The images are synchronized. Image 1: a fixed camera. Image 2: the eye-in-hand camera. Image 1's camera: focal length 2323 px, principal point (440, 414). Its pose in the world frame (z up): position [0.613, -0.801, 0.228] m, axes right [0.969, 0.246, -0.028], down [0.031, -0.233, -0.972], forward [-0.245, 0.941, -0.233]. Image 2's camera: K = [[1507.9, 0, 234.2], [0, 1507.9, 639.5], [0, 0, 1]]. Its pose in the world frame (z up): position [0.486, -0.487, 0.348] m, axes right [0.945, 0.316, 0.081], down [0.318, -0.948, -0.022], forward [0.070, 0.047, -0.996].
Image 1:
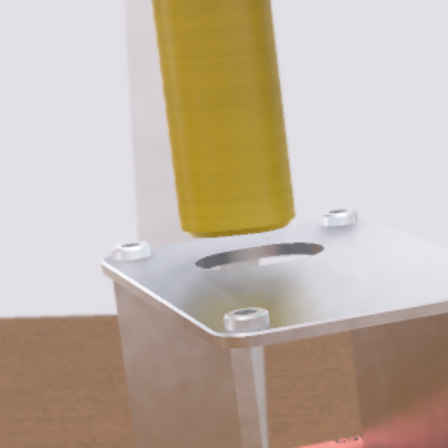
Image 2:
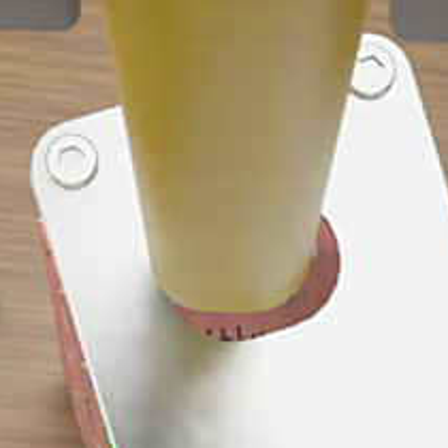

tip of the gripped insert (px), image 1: (239, 228)
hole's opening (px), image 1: (260, 255)
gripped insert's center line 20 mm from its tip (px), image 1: (224, 110)
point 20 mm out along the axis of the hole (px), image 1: (245, 138)
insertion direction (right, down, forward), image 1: [0.10, 0.96, 0.26]
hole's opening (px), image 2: (253, 266)
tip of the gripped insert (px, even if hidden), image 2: (229, 253)
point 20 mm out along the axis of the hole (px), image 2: (257, 221)
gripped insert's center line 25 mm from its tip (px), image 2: (230, 191)
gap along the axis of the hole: 4.9 mm
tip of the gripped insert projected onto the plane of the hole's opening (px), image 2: (229, 264)
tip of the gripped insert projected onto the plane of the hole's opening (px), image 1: (242, 257)
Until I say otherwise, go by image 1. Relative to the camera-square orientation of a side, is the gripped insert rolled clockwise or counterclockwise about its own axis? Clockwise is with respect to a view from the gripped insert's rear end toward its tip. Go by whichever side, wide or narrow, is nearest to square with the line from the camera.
clockwise
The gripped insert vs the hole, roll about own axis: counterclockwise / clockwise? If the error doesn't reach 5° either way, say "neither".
clockwise
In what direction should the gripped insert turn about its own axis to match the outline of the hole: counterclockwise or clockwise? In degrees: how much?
18° counterclockwise
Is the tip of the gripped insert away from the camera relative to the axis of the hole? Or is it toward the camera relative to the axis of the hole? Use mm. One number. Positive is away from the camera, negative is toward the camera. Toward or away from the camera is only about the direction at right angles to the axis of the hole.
0.4
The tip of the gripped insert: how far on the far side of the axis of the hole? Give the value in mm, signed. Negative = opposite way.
0.4
